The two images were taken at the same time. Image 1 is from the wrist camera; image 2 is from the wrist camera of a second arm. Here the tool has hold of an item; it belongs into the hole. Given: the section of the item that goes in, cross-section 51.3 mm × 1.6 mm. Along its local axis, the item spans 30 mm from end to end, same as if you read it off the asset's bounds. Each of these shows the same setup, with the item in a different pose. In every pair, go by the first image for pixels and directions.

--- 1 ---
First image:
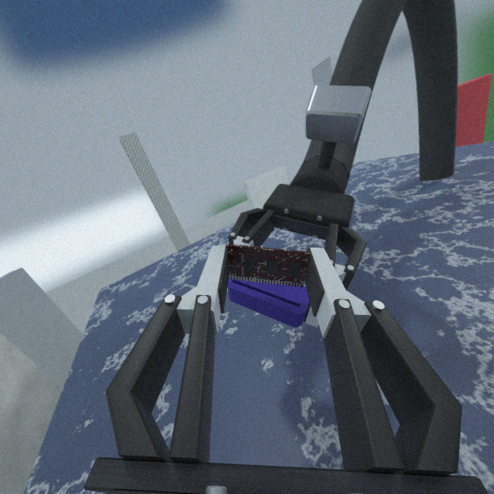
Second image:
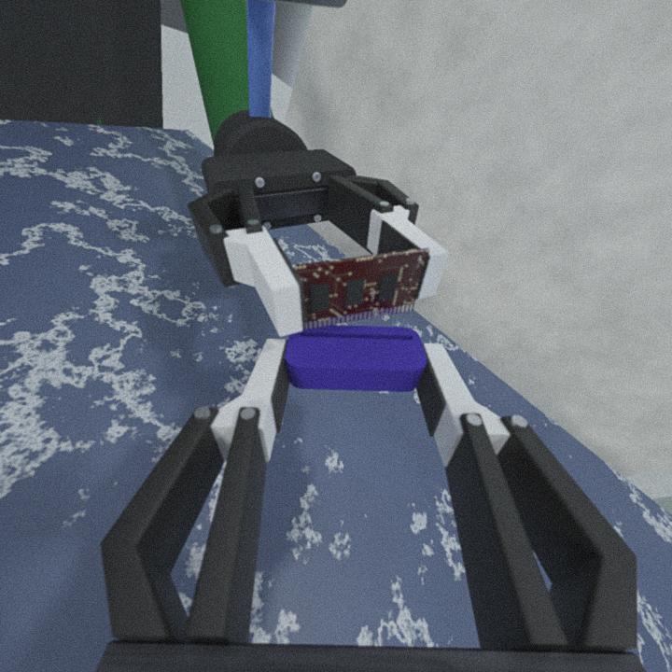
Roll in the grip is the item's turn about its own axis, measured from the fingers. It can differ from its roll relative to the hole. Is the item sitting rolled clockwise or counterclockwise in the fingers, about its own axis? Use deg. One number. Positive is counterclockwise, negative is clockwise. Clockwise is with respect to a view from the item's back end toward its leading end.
-7.0
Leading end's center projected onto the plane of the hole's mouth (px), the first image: x=263, y=292
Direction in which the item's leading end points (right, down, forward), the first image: [0.00, 0.79, 0.61]

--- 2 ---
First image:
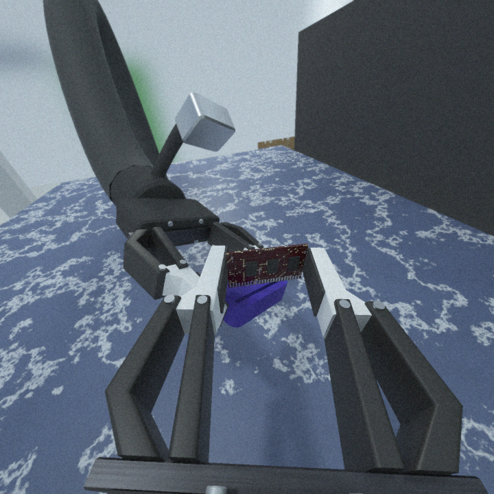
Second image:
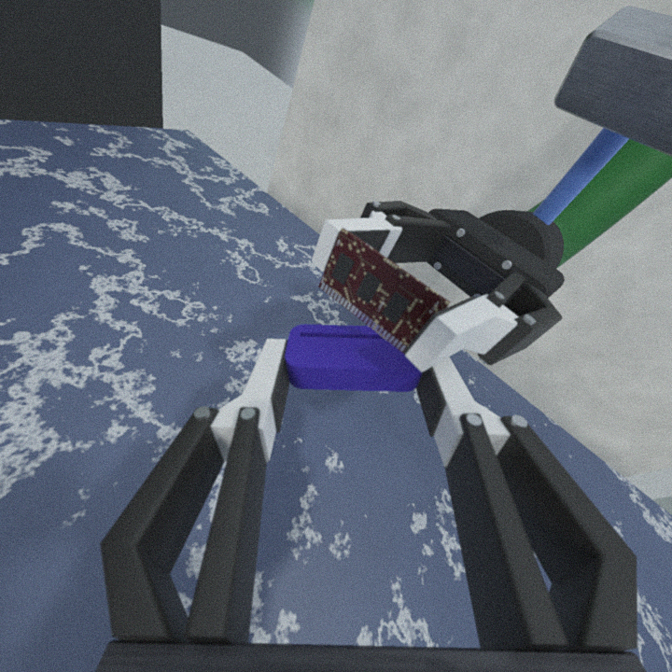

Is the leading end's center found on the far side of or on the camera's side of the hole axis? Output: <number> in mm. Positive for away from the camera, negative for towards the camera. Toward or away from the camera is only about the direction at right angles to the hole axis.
-2.6

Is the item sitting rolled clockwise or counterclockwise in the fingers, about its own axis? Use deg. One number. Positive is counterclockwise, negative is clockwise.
+12.1
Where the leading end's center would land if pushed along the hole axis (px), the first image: x=262, y=291
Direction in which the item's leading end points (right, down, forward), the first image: [0.00, 0.79, 0.61]

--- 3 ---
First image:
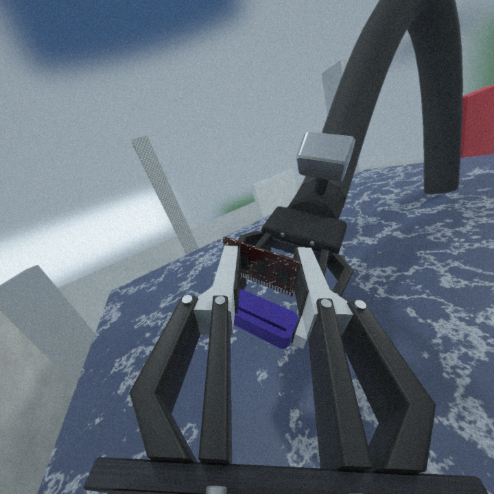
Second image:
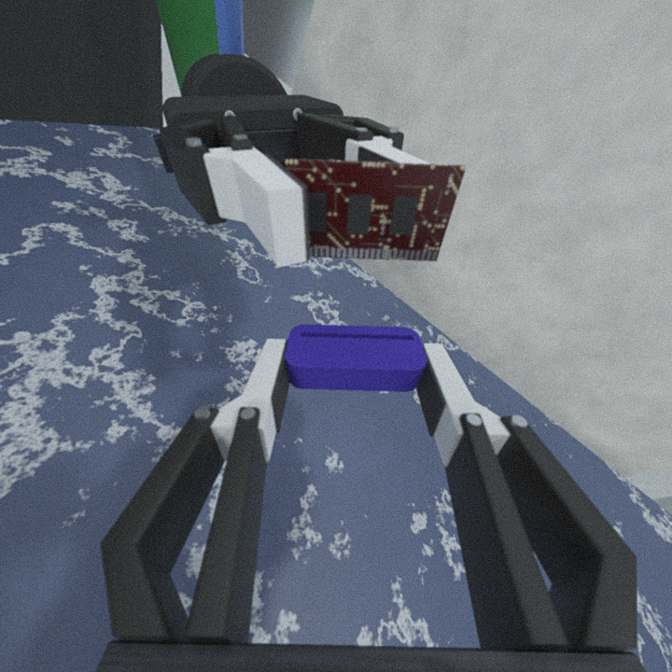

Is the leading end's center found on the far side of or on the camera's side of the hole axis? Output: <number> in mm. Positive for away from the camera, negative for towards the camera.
0.0

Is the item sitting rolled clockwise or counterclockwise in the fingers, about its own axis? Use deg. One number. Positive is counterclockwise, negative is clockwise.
-26.5
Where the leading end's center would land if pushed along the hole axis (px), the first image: x=255, y=316
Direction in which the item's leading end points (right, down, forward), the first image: [0.00, 0.79, 0.61]

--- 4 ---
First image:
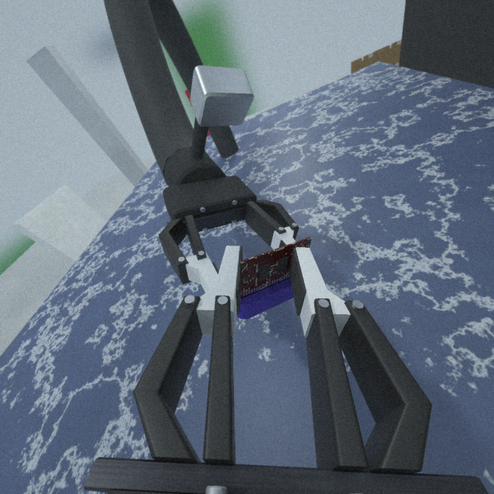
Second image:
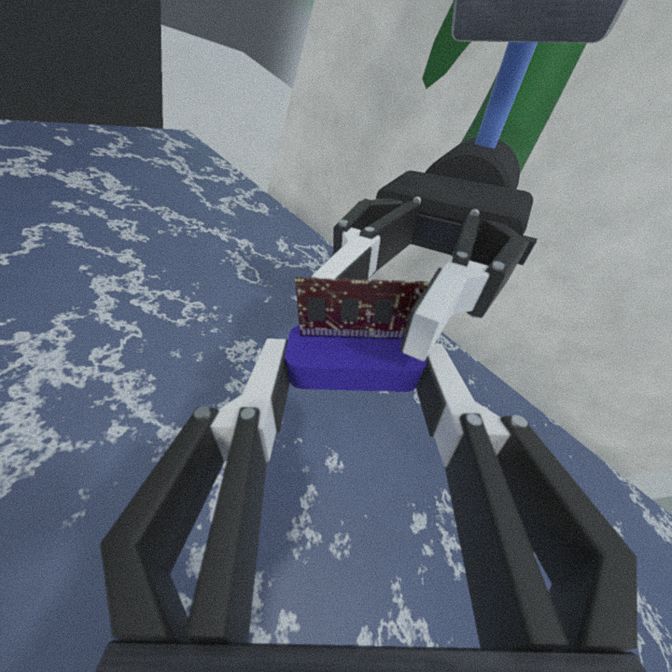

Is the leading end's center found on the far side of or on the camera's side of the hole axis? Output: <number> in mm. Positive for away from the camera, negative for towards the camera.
+0.3

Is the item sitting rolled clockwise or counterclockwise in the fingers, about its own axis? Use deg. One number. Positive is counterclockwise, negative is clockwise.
+30.0
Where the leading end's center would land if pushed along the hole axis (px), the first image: x=274, y=283
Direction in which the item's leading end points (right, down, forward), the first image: [0.00, 0.79, 0.61]

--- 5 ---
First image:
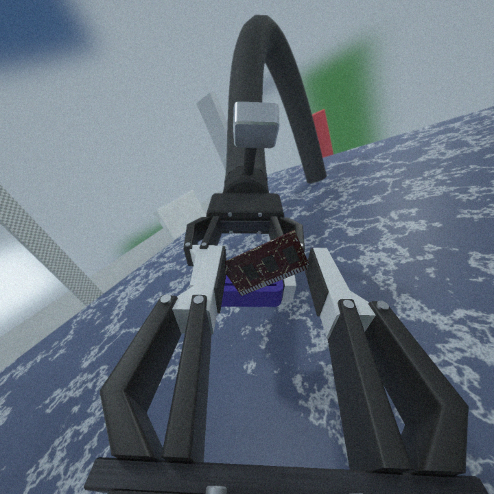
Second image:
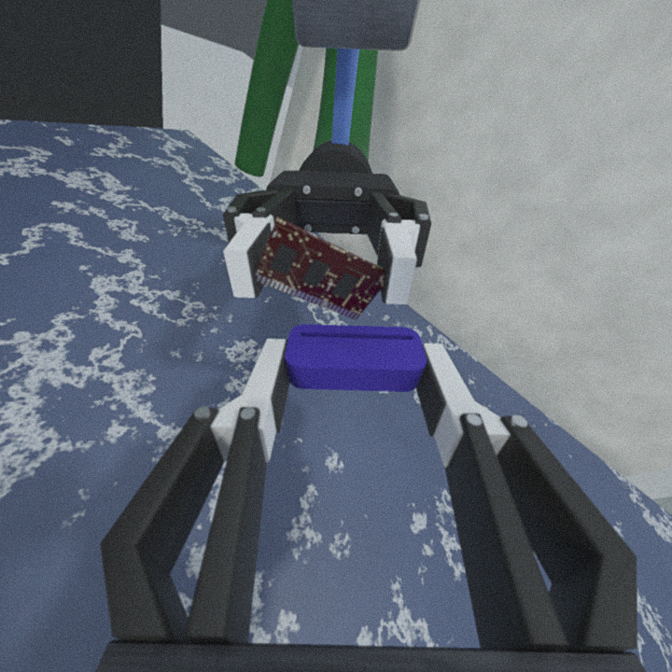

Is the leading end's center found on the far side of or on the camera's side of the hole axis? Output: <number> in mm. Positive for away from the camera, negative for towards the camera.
-8.9

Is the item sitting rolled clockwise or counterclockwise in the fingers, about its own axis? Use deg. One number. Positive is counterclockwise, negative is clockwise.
+3.9
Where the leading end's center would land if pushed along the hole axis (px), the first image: x=273, y=294
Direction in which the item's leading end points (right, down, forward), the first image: [0.45, 0.77, 0.44]
